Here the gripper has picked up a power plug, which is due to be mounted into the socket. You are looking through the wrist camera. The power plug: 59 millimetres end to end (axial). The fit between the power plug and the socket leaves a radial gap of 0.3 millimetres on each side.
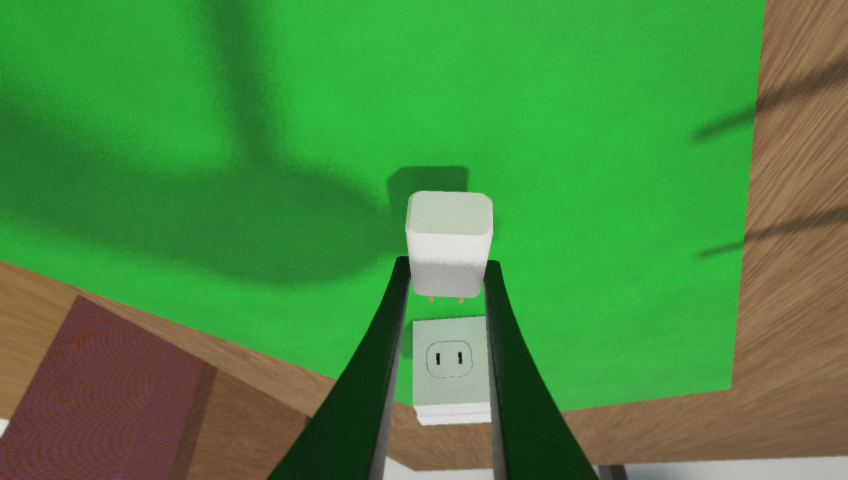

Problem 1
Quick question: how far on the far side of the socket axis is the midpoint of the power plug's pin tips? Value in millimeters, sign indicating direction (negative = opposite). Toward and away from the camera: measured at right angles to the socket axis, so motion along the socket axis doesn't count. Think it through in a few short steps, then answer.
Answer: Leading end at (446, 295), socket at (449, 358)
Gap along the axis ≈ 73.5 mm
Pushed straight in, it lands at (458, 353)
Its miss has a component of 2.7 px further from the camera
Scale that way ≈ 1.72 px/mm
Offset = 2.7 / 1.72 = 1.6 mm
Answer: 1.6

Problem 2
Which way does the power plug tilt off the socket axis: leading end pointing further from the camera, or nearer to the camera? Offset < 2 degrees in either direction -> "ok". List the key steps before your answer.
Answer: If it were straight, the power plug would be seen about 28° from end-on
It's seen about 25° from end-on
Its back end leans 28 - 25 = 3° nearer to the camera, so its leading end points further from the camera
Answer: Further

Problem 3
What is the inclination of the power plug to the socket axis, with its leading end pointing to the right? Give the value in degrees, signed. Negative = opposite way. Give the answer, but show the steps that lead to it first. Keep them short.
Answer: Leading end at (446, 295)
50 mm back along its center line: (449, 229)
If it were straight, that would be at (432, 224)
The difference has a component of 14.9 px to the right
At about 3.11 px/mm, that's 14.9 / 3.11 = 4.8 mm
Its back end leans asin(4.8 / 50) = 6° that way, so its leading end points to the left
Answer: -6

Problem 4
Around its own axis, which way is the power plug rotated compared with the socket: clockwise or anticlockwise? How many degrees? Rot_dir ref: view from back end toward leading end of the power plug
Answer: 5 degrees clockwise
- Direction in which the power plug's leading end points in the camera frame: [0.03, 0.54, 0.84]
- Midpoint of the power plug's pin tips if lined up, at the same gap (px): (434, 301)
